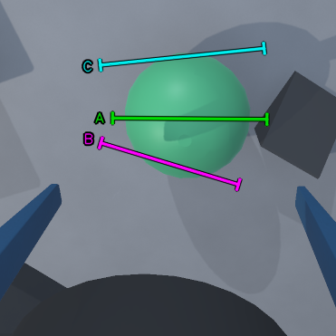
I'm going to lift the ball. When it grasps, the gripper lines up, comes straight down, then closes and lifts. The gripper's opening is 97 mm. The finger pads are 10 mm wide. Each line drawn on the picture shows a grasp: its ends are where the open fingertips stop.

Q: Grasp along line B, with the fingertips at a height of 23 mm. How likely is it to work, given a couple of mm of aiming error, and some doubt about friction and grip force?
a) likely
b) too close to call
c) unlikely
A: c
